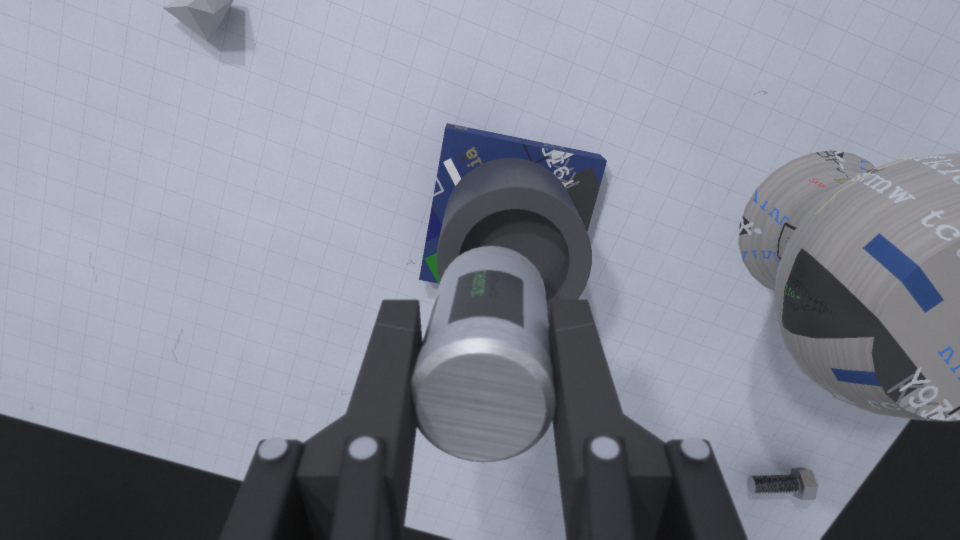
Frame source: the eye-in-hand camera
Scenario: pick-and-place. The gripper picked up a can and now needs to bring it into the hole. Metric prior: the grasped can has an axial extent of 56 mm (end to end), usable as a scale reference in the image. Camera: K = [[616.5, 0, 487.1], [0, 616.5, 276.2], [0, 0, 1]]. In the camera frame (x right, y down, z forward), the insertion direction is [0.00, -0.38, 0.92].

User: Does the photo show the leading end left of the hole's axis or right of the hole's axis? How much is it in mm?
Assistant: left, 7.0 mm
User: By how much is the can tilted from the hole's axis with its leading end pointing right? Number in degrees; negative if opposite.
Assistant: 2.9
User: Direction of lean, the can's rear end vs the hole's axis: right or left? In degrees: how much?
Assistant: left, 2.9°
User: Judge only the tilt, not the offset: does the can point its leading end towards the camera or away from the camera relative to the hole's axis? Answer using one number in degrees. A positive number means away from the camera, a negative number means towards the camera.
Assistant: -0.4
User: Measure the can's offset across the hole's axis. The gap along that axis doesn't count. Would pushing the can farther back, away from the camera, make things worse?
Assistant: Yes
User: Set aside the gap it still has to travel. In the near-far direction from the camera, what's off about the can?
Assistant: It's too far from the camera.
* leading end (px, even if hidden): [492, 293]
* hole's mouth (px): [514, 262]
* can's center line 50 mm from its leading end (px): [482, 392]
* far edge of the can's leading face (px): [495, 333]
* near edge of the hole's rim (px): [510, 209]
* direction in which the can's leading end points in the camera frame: [0.05, -0.39, 0.92]
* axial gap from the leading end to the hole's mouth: 13.1 mm
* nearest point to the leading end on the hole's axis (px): [516, 279]
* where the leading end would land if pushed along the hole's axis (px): [491, 275]
